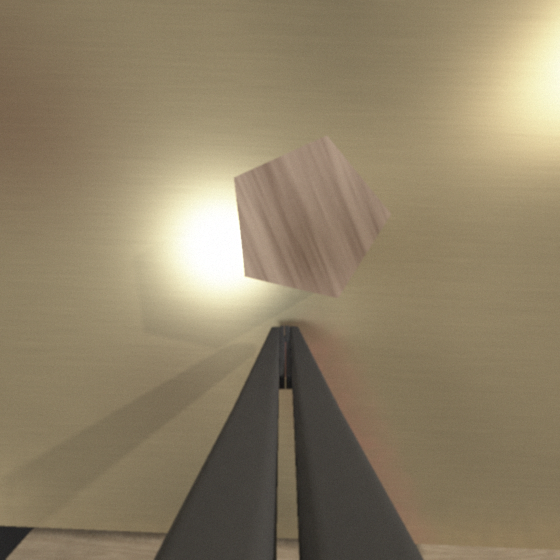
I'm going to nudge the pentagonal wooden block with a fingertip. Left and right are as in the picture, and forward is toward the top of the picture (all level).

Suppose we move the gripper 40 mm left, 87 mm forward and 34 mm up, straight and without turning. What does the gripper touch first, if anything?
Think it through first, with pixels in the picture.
Path of the gripper's tip: (284, 331) to (167, 107)
Height above the table: 12 mm to 47 mm
After 27 mm, a finger hits the pentagonal wooden block at (275, 281).
Answer: The pentagonal wooden block
